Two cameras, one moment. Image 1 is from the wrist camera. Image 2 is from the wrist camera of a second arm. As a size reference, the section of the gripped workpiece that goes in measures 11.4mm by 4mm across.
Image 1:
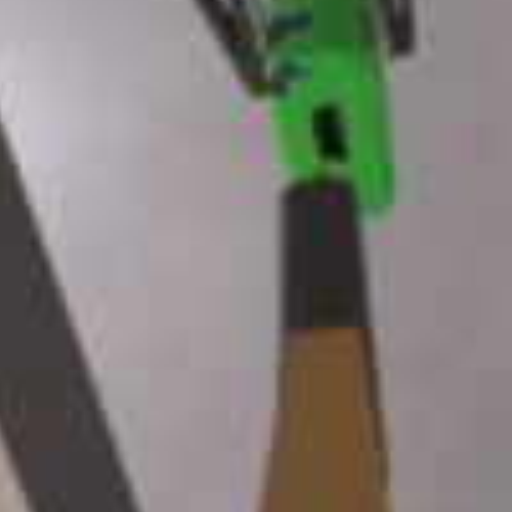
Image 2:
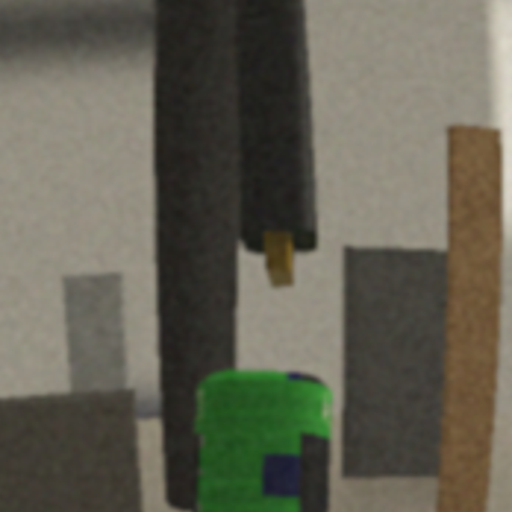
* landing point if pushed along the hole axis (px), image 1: (319, 135)
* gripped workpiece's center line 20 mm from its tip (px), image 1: (323, 257)
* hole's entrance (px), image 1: (329, 133)
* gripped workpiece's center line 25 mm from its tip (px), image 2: (276, 142)
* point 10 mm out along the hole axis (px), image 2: (269, 332)
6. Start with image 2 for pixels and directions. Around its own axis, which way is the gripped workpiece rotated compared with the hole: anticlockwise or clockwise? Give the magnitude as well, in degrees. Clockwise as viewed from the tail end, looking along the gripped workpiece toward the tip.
clockwise, 3 degrees
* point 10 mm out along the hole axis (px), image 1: (329, 164)
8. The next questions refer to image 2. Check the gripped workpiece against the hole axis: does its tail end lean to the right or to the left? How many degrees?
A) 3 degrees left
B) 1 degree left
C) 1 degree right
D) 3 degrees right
A
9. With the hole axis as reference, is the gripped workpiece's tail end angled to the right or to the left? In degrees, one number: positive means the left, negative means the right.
+3
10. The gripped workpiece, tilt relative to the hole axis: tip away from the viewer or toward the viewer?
away
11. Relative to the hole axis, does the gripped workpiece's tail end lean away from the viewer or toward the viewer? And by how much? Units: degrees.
toward, 7 degrees
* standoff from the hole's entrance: 19.2 mm
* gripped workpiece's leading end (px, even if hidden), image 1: (320, 197)
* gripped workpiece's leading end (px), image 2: (281, 279)
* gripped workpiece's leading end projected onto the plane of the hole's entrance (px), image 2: (278, 393)
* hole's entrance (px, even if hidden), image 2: (267, 392)
